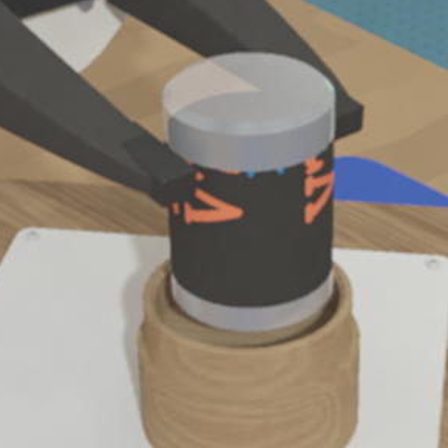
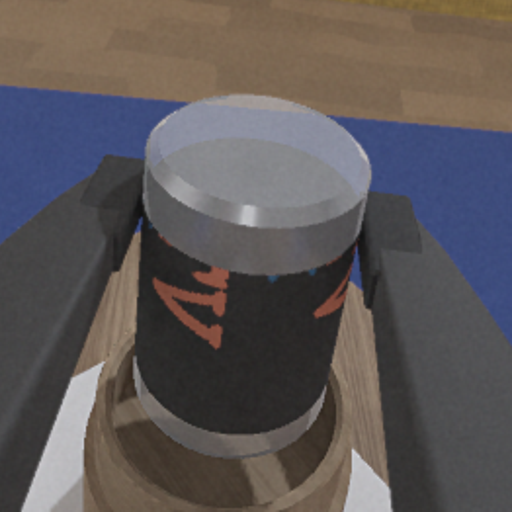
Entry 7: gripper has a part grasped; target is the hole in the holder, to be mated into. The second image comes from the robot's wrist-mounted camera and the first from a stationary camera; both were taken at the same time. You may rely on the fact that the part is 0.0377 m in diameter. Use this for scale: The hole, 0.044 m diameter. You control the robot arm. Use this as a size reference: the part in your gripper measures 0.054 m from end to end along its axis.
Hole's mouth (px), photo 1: (247, 291)
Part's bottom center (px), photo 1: (252, 291)
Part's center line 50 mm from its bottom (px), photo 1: (248, 102)
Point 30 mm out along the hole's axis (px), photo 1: (245, 181)
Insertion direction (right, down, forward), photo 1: [-0.01, 0.86, 0.51]
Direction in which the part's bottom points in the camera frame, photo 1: [-0.01, 0.86, 0.51]
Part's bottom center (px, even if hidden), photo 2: (229, 374)
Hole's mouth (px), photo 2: (225, 390)
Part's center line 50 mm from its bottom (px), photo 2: (257, 163)
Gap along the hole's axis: 1.4 mm
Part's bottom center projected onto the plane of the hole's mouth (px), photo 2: (228, 380)
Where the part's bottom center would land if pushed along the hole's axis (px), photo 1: (252, 296)

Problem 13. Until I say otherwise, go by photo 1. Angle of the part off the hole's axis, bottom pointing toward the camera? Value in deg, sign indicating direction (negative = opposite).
0

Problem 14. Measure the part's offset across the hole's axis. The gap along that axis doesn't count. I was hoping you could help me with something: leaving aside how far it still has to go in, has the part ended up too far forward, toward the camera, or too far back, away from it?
forward

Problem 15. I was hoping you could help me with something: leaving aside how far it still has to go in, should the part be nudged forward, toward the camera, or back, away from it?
back
